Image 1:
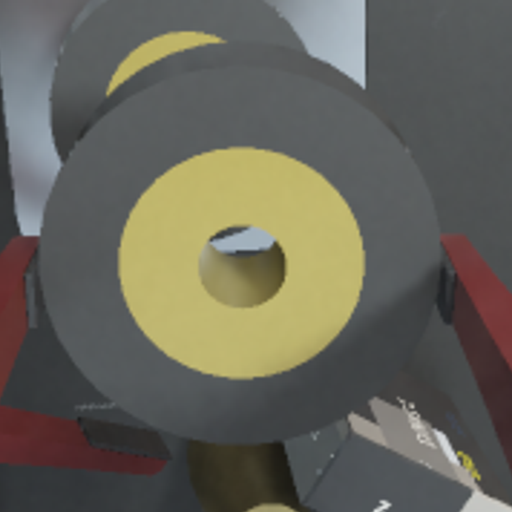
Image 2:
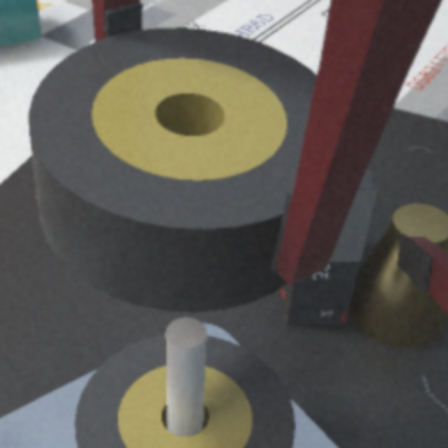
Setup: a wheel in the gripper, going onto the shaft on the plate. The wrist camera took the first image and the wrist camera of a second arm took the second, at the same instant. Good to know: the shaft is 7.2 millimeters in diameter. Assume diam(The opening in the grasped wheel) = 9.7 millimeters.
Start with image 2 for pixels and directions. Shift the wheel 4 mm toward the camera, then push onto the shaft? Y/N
No. Tilt the wheel's rear end 3° left and 5° away from the camera, pivoting on its leading end. Then make that move, and slide it straight on.
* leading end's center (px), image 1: [242, 220]
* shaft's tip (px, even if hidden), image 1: [198, 155]
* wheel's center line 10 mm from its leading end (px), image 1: [242, 246]
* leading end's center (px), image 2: [183, 203]
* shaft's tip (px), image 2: [186, 332]
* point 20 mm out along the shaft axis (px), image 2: [187, 248]
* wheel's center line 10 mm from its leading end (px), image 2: [187, 153]
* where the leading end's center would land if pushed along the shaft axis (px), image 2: [182, 317]
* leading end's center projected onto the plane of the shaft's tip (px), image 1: [223, 164]
